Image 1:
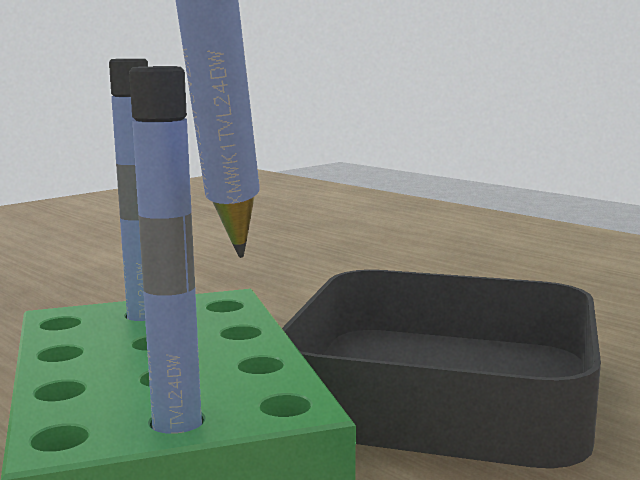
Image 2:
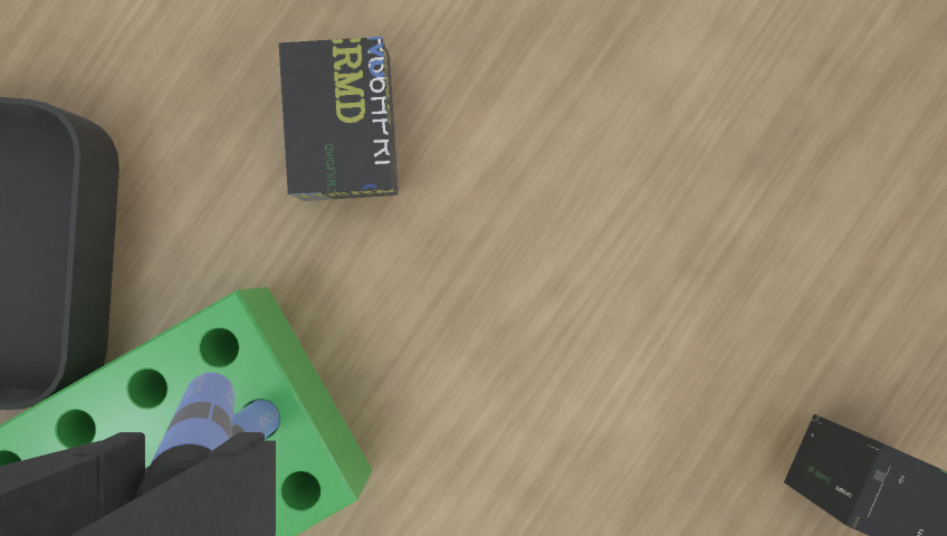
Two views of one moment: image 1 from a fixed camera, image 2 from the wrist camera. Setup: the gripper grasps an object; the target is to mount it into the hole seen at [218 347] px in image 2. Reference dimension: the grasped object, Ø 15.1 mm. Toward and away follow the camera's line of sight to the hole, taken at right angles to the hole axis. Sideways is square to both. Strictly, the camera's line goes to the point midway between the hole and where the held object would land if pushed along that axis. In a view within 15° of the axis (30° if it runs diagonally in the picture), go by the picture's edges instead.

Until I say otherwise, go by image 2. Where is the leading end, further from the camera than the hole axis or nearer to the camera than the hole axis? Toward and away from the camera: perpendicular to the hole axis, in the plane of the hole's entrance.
Nearer

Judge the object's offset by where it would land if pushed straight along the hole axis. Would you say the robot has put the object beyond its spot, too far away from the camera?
No

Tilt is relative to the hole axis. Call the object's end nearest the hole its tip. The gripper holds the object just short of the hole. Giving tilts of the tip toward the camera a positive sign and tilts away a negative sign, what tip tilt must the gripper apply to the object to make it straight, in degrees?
+16°

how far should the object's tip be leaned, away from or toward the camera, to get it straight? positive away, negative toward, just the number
-16°
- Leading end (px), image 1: [241, 256]
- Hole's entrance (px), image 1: [285, 404]
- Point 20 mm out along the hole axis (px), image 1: [283, 345]
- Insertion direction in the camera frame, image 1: [0.01, 0.97, 0.24]
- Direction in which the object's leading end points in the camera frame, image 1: [0.06, 0.86, 0.51]
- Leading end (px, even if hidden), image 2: [212, 386]
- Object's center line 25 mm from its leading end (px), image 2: [209, 397]
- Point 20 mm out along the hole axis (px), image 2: [202, 353]
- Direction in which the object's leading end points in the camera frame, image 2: [-0.29, 0.01, 0.96]
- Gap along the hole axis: 52.7 mm
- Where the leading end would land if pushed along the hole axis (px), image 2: [255, 367]
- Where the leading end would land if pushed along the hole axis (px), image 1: [246, 423]

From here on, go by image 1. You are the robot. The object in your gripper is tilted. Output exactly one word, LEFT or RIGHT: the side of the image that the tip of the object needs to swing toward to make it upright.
LEFT

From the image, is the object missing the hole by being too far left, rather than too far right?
Yes

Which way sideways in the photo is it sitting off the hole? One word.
left
